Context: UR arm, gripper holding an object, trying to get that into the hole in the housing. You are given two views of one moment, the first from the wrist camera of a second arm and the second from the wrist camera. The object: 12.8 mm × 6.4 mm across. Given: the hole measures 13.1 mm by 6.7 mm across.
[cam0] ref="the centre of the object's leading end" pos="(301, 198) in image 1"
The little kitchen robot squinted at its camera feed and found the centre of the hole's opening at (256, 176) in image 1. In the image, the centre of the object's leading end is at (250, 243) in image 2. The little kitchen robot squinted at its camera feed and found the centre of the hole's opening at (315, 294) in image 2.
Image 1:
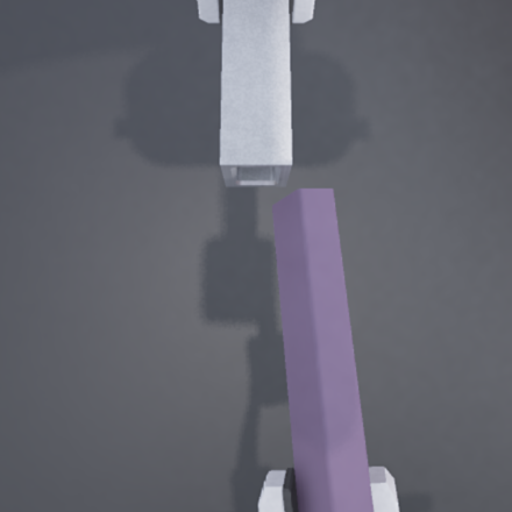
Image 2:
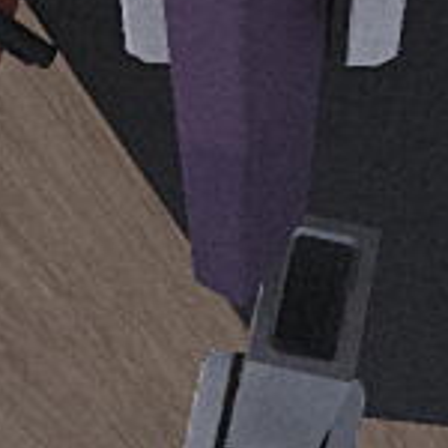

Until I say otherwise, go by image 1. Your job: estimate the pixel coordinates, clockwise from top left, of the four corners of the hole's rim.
(234, 167), (277, 167), (274, 184), (237, 184)
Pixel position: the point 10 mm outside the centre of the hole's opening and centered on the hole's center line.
(256, 237)
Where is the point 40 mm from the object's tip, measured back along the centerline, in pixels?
(329, 469)
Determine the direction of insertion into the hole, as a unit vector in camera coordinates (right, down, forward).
[0.00, -0.95, 0.30]
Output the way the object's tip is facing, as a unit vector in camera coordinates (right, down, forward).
[-0.07, -0.93, 0.35]
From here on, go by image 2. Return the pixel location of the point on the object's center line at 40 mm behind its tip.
(251, 50)
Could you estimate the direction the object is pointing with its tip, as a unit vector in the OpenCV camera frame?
[0.01, 0.28, 0.96]
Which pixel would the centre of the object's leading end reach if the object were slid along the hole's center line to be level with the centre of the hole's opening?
(248, 254)
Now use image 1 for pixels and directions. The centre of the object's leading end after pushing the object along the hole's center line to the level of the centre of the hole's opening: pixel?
(300, 179)
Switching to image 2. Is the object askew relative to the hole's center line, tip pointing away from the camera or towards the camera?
away
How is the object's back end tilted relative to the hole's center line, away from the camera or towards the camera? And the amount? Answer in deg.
towards, 3.4°
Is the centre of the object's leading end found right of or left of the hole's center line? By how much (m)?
left, 0.0078 m
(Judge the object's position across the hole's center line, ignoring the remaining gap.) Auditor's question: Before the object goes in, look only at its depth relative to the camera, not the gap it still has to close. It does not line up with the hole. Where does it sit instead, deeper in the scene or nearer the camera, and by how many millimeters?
Deeper in the scene, 2.1 mm
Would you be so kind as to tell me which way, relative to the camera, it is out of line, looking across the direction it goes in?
Away from the camera
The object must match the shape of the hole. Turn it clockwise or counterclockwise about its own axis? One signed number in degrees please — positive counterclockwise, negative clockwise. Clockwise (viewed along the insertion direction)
19.0
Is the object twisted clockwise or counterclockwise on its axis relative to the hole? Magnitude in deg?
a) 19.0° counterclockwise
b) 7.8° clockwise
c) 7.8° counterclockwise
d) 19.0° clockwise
d
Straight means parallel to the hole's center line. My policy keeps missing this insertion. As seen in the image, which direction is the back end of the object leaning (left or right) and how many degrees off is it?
Left, 4.1 degrees
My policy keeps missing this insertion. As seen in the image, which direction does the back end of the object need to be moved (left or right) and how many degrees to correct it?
Right, 4.1 degrees
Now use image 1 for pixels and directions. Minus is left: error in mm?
7.6 mm
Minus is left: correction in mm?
-7.6 mm
